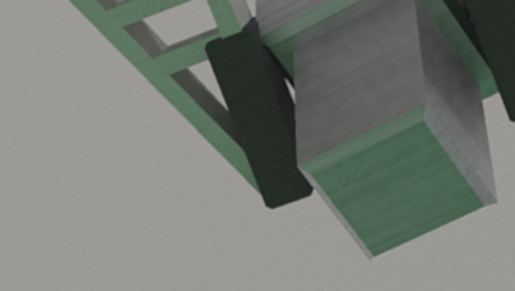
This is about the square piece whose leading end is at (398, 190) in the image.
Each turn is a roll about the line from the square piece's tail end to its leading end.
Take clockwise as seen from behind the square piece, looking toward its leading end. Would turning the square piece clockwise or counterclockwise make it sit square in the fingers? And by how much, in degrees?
counterclockwise, 10 degrees

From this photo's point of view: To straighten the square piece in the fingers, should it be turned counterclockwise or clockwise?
clockwise
